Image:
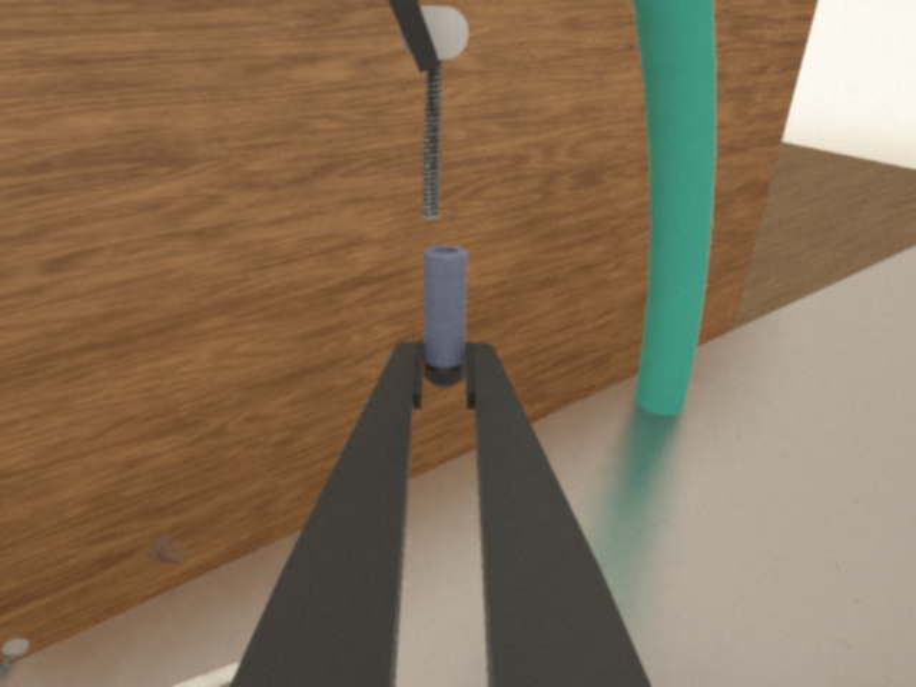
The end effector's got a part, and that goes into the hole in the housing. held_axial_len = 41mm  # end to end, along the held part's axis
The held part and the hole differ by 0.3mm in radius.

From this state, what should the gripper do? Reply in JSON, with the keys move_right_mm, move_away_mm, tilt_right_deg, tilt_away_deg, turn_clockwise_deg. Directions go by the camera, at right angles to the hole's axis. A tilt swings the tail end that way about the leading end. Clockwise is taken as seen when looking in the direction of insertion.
{"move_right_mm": 3.1, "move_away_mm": -16.7, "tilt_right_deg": -1, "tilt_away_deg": 2, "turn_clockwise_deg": 0}
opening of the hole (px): (445, 250)
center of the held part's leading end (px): (430, 217)
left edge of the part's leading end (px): (421, 217)
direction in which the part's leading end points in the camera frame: [-0.04, 0.91, 0.42]
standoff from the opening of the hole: 2.9 mm
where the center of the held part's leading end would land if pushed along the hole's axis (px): (430, 230)
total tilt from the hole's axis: 2 deg
